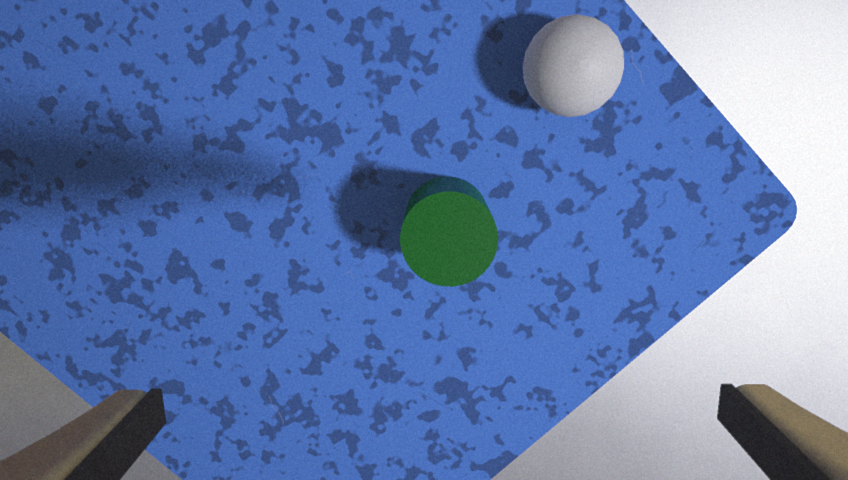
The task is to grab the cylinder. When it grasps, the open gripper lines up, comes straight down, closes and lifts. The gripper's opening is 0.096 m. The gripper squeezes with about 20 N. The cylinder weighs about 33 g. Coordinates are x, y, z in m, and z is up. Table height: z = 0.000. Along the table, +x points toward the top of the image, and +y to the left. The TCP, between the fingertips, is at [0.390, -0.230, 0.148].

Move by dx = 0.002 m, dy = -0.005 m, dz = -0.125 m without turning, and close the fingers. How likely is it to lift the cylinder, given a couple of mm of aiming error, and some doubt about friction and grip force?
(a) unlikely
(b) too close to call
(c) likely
c
